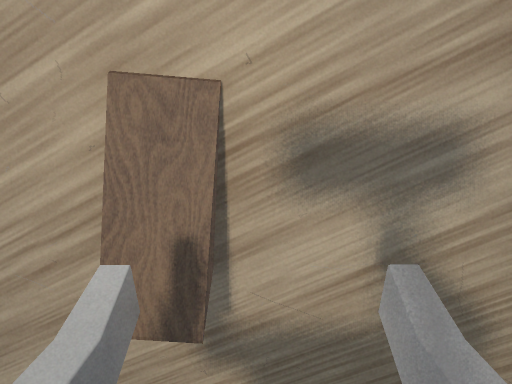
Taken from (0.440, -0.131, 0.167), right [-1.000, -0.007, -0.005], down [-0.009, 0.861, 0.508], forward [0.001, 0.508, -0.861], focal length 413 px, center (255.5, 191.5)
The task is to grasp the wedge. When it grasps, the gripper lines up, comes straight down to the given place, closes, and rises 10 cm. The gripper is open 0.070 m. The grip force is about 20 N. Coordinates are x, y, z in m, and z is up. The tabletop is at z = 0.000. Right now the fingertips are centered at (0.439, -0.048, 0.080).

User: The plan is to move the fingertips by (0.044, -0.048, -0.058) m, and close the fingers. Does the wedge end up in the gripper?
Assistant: No

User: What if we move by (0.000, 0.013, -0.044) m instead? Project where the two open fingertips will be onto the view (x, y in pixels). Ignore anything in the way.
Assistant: (169, 234) and (348, 233)

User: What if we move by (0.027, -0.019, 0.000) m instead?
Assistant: (21, 234) and (290, 234)

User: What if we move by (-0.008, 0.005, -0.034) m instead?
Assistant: (185, 232) and (379, 232)

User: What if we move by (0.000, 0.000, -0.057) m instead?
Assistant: (172, 188) and (346, 188)

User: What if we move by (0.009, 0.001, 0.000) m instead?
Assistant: (103, 292) and (349, 292)

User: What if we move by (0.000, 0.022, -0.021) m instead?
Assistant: (159, 295) and (357, 295)
